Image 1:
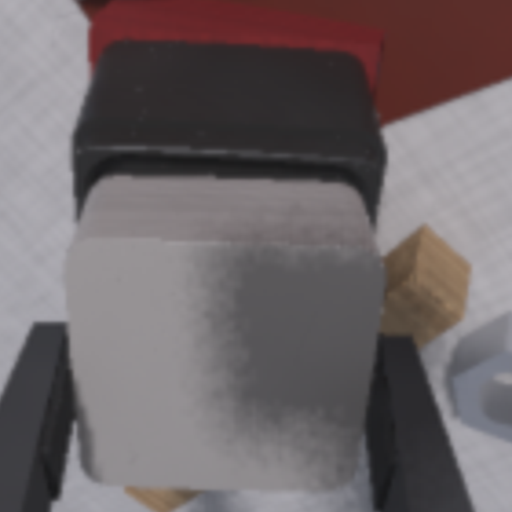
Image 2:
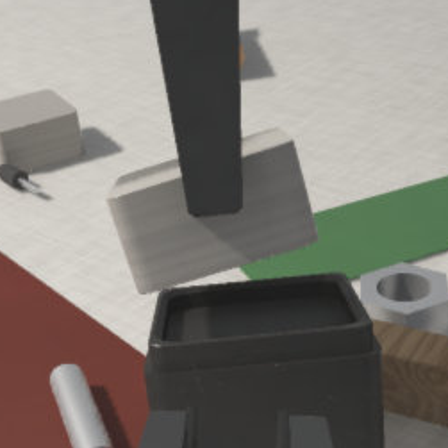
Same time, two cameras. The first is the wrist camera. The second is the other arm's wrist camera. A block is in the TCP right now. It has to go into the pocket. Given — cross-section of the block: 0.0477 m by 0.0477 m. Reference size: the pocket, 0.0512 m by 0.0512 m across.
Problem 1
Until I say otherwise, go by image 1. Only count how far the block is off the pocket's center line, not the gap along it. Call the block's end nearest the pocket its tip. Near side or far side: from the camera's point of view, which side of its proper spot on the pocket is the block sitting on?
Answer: Near side
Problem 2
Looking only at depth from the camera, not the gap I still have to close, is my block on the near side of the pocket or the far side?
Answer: It's on the near side.
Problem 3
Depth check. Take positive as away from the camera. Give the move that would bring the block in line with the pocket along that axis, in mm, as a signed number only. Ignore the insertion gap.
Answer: +6.8
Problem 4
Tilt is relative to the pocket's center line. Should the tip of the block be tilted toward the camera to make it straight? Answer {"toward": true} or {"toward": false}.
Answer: {"toward": true}
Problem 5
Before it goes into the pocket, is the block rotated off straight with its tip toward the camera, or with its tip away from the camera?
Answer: It's rotated with its tip away from the camera.
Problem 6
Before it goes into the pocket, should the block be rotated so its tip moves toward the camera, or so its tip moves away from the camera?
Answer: It should be rotated so its tip moves toward the camera.
